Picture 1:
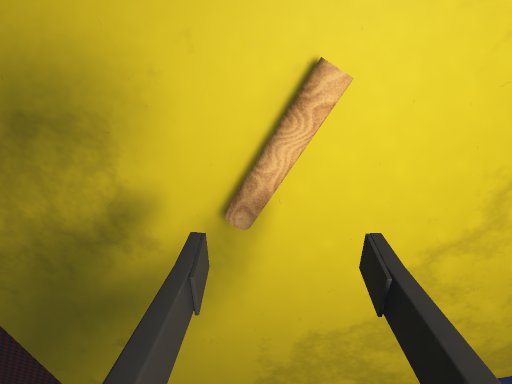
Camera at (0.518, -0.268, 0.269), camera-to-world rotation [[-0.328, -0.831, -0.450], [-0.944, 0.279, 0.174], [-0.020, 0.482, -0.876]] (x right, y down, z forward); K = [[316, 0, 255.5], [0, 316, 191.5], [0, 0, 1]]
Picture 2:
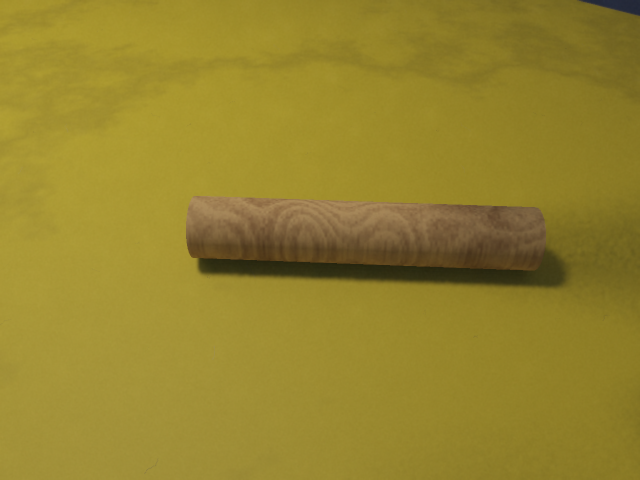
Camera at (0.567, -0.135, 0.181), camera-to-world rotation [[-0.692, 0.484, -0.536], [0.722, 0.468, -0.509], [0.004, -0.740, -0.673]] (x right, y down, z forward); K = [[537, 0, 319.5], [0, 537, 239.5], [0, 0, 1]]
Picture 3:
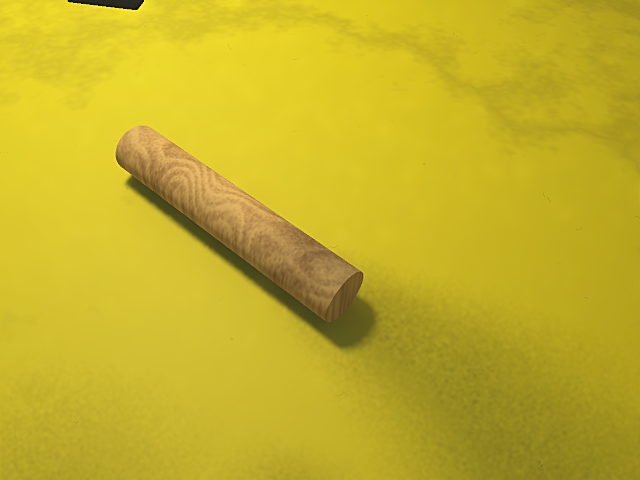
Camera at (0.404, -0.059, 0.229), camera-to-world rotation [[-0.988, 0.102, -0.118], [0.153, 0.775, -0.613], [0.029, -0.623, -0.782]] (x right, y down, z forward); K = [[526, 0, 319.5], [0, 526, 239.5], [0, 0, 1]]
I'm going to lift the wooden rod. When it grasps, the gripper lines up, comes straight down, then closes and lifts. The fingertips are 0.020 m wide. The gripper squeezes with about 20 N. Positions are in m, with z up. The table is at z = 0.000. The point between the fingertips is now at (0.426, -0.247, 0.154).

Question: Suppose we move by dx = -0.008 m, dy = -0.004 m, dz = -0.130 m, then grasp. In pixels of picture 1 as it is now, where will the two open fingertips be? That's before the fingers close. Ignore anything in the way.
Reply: (240, 155) and (325, 155)

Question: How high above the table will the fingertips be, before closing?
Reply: 0.024 m

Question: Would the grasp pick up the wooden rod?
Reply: No
